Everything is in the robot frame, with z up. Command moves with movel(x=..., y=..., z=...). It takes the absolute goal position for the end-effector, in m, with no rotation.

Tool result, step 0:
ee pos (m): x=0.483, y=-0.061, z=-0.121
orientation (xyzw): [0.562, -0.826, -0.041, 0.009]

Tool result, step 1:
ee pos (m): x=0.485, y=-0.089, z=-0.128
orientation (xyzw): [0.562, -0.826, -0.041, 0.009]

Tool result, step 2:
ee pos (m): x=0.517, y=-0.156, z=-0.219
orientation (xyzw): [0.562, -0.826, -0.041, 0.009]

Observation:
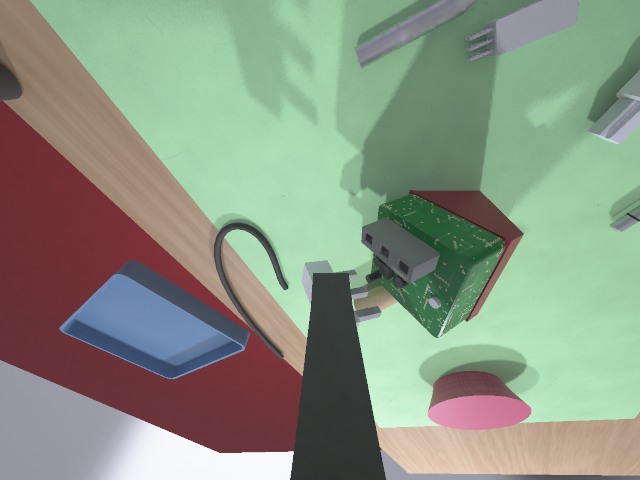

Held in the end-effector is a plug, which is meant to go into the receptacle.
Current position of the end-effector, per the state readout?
x=0.517, y=-0.156, z=-0.219

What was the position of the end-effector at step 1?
x=0.485, y=-0.089, z=-0.128
